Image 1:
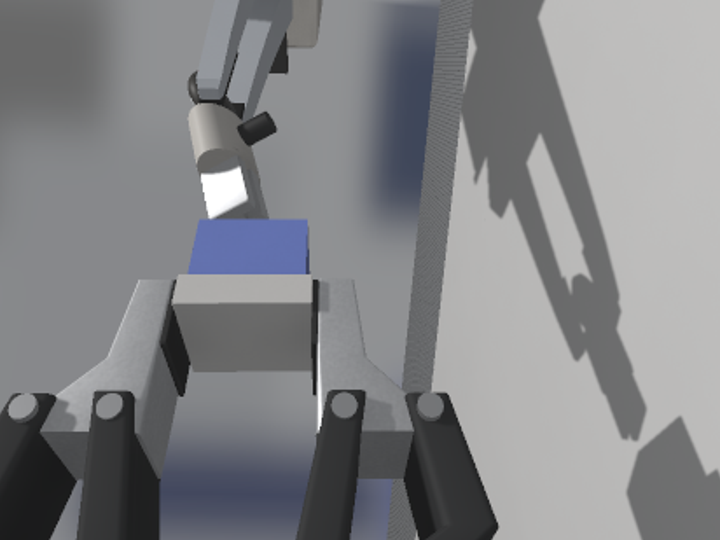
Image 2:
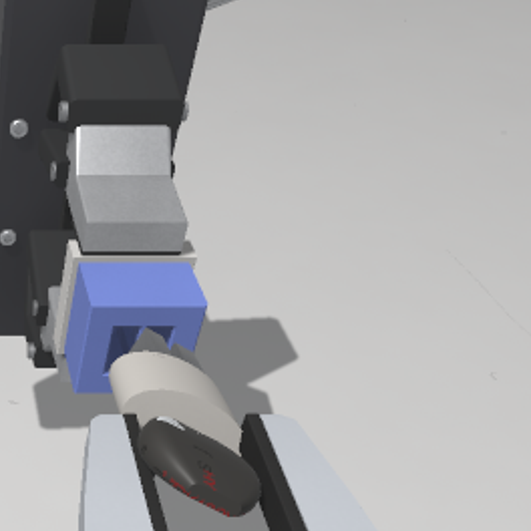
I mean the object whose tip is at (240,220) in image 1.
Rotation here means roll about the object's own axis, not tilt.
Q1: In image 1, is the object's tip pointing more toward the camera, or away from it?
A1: Toward

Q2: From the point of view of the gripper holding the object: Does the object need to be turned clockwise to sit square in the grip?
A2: No

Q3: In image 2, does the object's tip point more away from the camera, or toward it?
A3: Away
